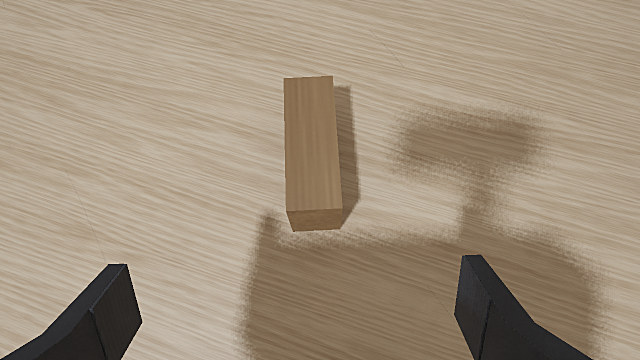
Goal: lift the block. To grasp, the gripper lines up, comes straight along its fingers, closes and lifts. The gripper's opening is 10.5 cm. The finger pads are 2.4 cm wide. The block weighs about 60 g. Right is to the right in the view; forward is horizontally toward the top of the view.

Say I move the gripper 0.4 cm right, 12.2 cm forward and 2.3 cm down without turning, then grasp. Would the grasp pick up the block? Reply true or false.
false
